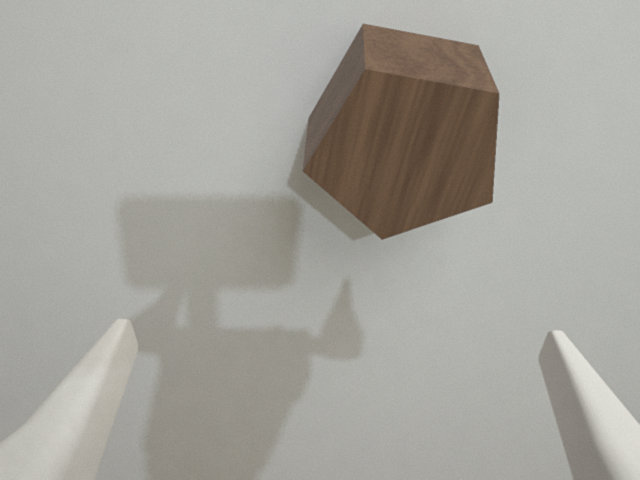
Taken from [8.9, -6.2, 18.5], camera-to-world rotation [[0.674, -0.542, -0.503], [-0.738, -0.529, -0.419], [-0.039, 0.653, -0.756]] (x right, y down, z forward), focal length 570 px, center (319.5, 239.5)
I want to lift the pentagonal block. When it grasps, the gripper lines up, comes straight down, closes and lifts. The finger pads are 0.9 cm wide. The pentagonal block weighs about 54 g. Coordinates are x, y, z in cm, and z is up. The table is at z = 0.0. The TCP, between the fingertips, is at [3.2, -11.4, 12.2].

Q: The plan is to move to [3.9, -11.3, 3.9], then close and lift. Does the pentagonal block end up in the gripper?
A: No.

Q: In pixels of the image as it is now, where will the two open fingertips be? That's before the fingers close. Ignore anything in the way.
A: [228, 87] and [483, 91]

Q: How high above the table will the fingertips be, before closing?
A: 3.9 cm
